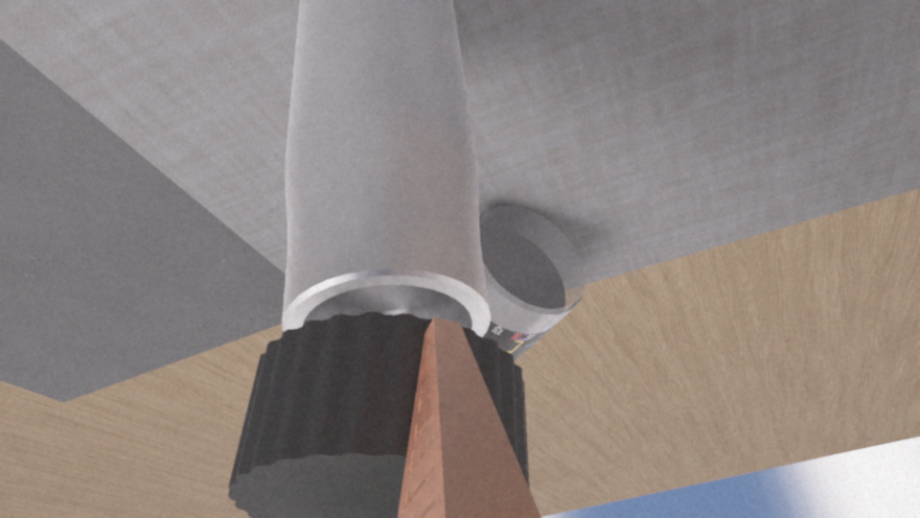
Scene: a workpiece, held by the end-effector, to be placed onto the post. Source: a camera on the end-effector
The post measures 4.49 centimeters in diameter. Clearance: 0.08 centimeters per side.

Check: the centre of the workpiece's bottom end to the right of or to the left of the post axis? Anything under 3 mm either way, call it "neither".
neither
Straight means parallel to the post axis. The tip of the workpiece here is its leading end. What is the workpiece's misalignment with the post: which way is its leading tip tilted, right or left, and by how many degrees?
Right, 7 degrees
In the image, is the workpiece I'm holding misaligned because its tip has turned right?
Yes
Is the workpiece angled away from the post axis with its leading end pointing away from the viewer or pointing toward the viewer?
away
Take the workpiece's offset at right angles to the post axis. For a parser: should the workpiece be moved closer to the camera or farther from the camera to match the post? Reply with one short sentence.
It should be moved farther from the camera.
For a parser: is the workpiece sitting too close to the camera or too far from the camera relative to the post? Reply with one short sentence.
It is too close to the camera.
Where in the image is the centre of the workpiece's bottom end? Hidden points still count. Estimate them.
(392, 383)
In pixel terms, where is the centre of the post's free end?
(388, 331)
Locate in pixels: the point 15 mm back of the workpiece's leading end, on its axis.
(385, 458)
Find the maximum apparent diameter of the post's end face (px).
200
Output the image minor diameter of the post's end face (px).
98
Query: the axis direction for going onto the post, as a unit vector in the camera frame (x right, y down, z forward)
[-0.10, -0.81, 0.58]
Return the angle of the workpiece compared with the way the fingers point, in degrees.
4
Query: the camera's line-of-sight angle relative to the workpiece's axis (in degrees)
64
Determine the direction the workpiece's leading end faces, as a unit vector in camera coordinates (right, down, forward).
[0.02, -0.79, 0.61]
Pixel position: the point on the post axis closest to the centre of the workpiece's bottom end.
(390, 396)
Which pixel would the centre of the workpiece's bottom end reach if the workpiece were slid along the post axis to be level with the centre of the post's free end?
(390, 316)
